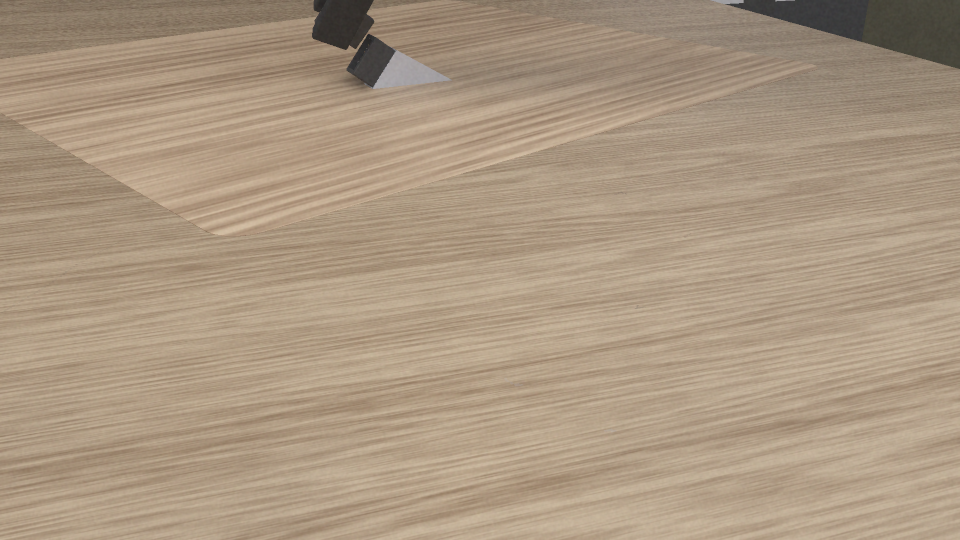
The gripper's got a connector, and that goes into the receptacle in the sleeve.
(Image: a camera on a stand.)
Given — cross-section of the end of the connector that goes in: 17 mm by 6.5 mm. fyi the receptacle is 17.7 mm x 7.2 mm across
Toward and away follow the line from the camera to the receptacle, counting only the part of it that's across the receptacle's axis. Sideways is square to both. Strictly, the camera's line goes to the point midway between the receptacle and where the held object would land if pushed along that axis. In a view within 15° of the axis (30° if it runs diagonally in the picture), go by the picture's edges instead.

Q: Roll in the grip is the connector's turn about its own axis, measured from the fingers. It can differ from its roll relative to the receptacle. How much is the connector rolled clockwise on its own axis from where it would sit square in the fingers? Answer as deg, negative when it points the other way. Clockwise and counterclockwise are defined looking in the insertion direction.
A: -26
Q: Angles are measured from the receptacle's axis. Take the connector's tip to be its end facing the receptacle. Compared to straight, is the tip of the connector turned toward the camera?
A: Yes
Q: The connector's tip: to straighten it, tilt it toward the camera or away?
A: Away, by 9°.
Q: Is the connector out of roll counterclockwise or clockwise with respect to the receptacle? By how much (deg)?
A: Clockwise, 11 degrees
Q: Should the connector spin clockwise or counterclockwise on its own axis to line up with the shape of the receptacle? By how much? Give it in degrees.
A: Counterclockwise, 11 degrees
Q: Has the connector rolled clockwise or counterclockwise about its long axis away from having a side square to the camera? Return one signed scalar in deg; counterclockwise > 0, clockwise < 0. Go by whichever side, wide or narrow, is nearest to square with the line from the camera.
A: -8
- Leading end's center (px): (364, 34)
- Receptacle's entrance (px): (360, 53)
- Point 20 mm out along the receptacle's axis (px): (328, 32)
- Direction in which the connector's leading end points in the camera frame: [0.77, 0.45, 0.45]
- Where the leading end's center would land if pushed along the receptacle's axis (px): (368, 36)
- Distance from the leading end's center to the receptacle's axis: 10.1 mm
